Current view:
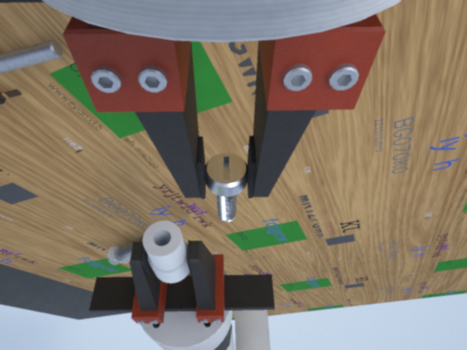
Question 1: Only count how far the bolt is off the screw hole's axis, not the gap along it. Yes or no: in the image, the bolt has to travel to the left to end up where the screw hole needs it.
Yes
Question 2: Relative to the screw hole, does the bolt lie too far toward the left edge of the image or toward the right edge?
It lies too far toward the right edge.
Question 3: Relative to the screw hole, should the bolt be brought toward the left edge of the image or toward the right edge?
It should be brought toward the left edge.
